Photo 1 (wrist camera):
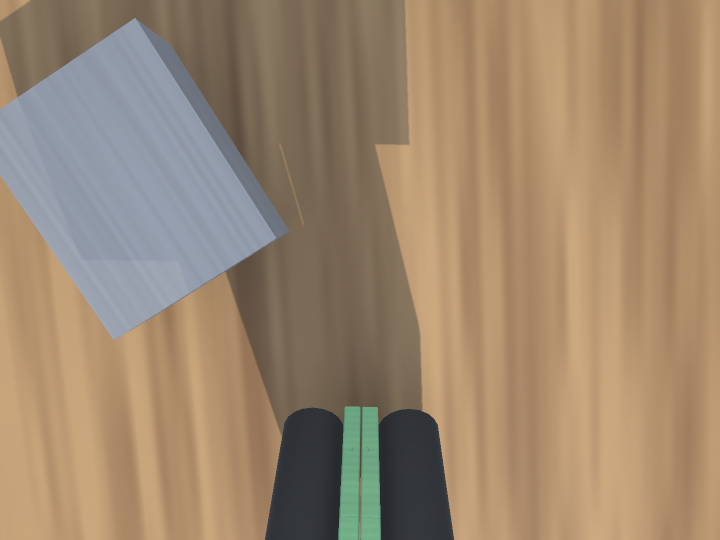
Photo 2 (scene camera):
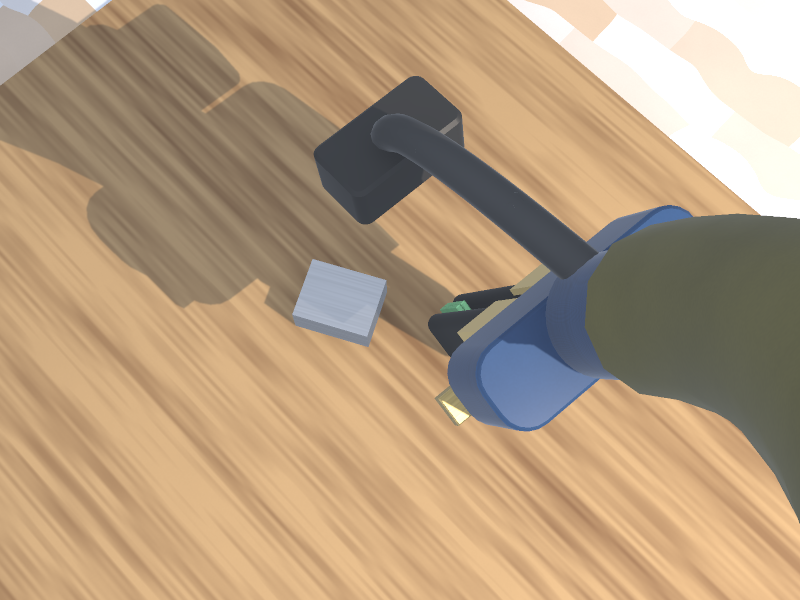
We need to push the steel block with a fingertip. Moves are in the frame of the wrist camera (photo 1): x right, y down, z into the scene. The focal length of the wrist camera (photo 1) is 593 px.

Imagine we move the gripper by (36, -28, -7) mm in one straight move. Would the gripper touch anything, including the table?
No.
